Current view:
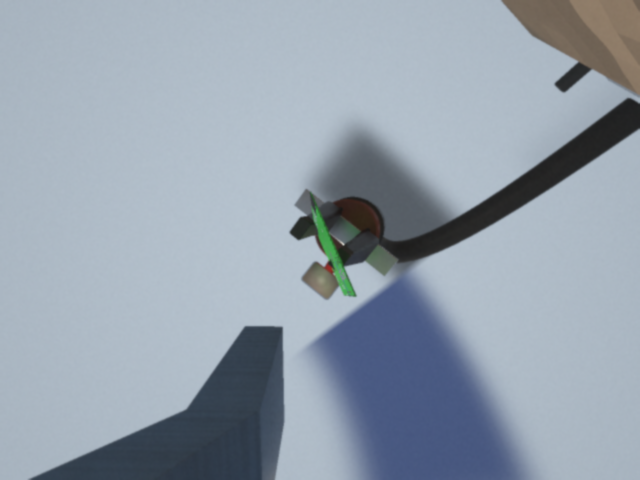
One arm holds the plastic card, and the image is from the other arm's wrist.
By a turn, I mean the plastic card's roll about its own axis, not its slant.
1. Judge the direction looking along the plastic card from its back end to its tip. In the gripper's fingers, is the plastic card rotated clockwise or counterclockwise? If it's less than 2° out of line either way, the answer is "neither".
counterclockwise
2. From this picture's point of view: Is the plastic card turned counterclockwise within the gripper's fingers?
no
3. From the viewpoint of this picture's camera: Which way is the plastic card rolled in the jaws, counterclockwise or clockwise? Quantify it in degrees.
clockwise, 28°
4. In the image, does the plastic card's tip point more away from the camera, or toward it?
toward
